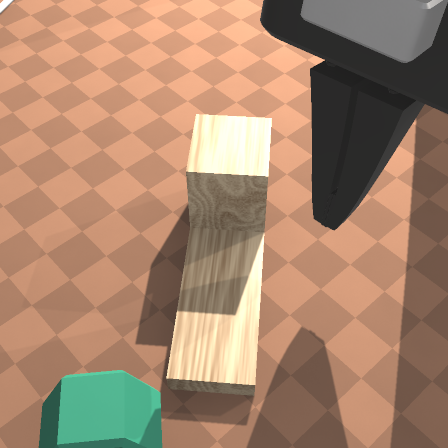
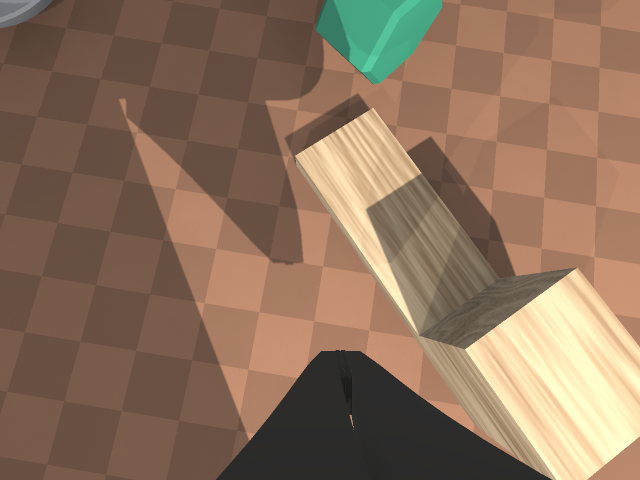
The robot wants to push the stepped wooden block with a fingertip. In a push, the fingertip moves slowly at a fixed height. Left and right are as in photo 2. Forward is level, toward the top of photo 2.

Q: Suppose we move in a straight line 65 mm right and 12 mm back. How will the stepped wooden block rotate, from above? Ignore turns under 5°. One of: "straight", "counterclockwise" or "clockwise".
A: counterclockwise

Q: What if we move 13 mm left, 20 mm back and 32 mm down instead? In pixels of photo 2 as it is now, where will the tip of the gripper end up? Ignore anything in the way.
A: [307, 400]

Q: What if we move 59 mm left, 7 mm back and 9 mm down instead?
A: [190, 380]

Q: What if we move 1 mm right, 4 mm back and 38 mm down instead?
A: [336, 361]

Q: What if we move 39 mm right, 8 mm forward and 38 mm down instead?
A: [415, 334]

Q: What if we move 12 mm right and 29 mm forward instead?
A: [369, 288]

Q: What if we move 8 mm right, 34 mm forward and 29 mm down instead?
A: [351, 280]
